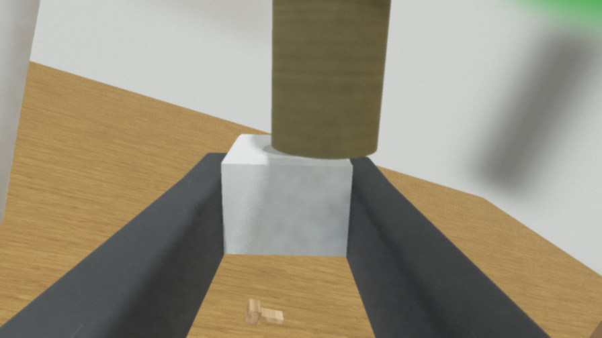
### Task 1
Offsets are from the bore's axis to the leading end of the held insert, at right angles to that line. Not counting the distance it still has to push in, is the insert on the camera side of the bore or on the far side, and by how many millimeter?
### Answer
On the camera side, 45.6 mm.
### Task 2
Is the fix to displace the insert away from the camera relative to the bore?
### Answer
Yes
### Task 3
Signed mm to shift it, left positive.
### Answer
6.2 mm
